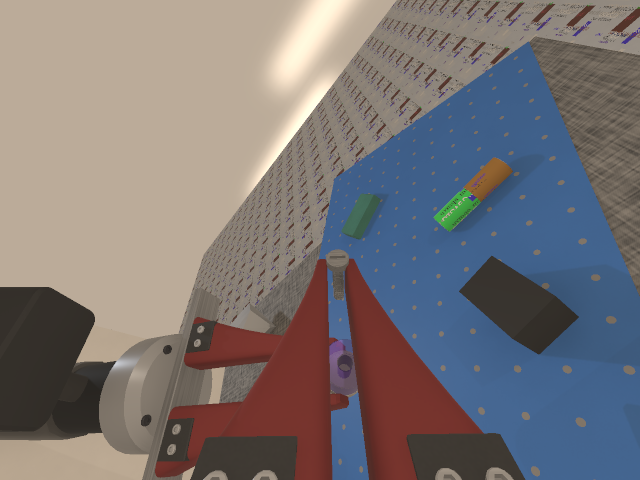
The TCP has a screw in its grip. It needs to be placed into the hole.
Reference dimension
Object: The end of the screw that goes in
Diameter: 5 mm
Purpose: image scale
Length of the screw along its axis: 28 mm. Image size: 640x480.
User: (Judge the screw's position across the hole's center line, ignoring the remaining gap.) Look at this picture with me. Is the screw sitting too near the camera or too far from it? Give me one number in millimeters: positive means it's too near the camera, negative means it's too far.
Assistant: -28.5 mm
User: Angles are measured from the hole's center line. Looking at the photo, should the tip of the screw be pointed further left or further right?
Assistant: It should be pointed further left.
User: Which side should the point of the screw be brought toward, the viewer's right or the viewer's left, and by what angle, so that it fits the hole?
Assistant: The viewer's left, 3°
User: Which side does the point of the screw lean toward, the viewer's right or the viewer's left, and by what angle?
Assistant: The viewer's right, 3°
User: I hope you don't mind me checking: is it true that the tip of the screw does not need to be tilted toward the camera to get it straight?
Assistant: Yes
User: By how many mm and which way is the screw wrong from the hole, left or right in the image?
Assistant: 5.8 mm left
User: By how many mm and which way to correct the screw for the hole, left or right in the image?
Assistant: 5.8 mm right
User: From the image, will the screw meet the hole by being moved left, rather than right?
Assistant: No
